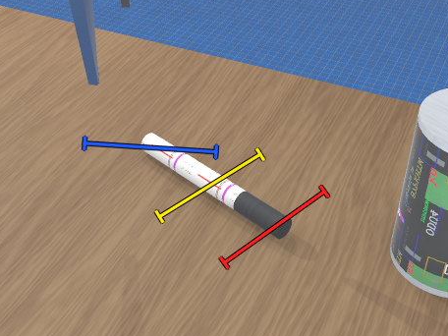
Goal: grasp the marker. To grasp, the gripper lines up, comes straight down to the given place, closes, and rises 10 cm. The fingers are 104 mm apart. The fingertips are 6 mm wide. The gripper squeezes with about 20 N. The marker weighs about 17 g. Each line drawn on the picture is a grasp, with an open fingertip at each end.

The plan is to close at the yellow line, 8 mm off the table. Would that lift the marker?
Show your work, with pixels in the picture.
Open fingertips: (159, 216) and (260, 154)
Way in: clear.
The fingers overlap it by 8 mm from their tips.
Width at the pads: 15 mm
Once gripped, the pads press on it head-on.
Weight: about 17 g
Center of mass: (211, 182), 1 mm horizontally from the middle of where it's gripped
The pads can hold that.
Answer: Yes
